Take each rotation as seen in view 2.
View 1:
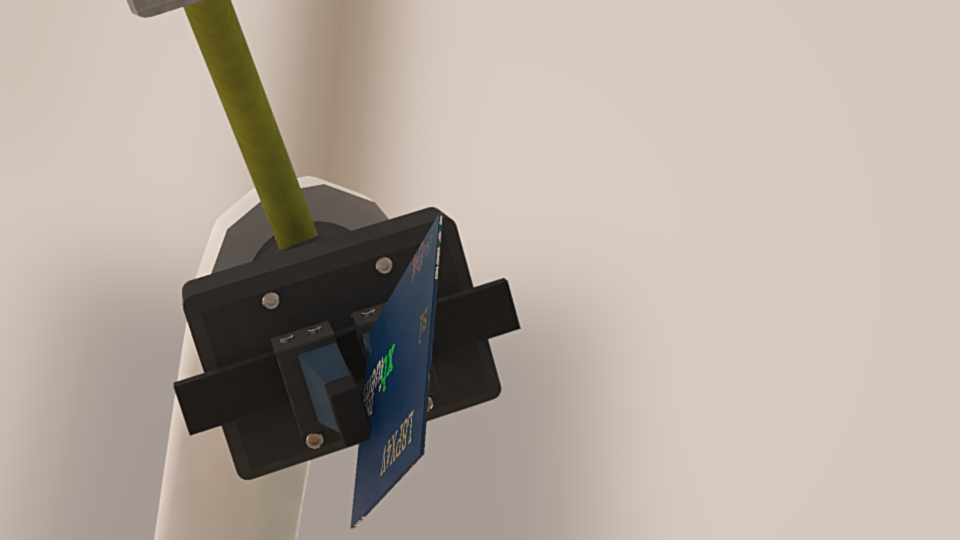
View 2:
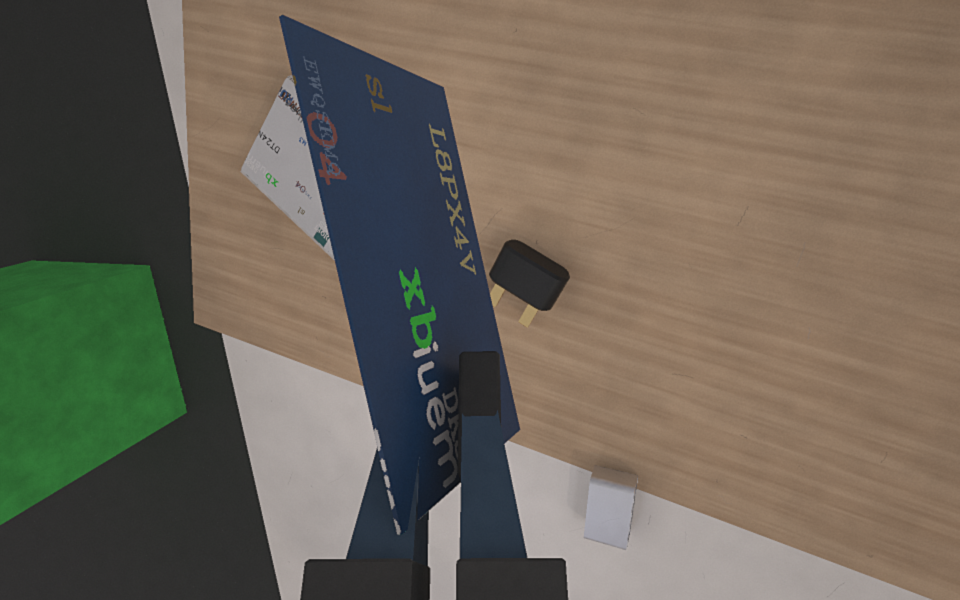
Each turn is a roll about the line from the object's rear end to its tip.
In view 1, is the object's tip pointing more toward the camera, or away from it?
Toward
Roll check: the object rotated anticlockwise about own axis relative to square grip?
Yes
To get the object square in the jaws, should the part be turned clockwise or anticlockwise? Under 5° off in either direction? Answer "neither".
Clockwise
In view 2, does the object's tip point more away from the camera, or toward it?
Away
